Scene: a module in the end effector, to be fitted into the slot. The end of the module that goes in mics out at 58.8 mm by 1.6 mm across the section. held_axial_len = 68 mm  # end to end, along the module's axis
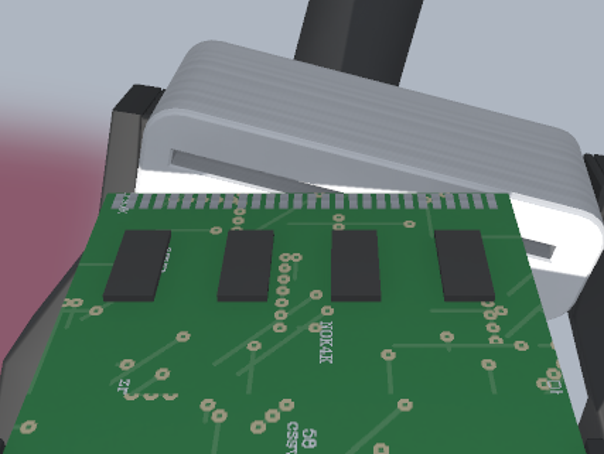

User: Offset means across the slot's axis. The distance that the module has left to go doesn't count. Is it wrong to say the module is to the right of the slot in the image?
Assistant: Yes

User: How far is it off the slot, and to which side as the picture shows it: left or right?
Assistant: 9 mm to the left

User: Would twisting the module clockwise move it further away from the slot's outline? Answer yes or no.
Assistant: No

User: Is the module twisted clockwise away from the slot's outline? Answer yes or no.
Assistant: No

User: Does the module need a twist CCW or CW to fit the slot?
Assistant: It needs a 14° twist CW.

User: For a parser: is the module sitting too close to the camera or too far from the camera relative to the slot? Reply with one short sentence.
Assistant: It is too close to the camera.

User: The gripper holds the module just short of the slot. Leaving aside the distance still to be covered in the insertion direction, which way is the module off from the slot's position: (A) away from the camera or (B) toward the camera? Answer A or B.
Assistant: B

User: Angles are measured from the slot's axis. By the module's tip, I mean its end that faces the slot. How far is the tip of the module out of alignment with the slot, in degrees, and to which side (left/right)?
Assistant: 5 degrees, left
